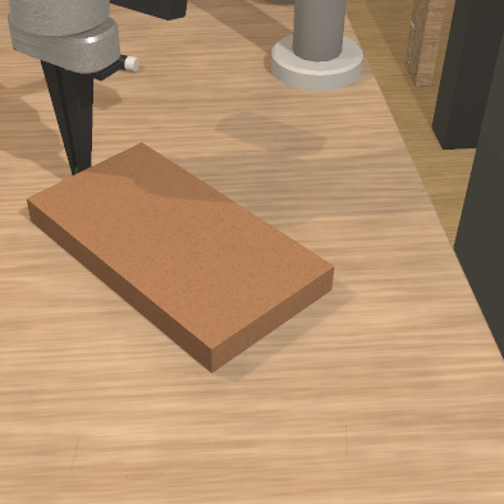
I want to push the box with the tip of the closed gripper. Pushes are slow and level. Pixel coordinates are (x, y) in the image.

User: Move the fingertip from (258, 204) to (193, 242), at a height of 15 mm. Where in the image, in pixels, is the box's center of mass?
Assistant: (172, 242)

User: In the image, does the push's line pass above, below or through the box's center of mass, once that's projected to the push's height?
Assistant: Below it

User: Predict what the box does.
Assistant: It slides, and turns clockwise by about 10° (seen from above).
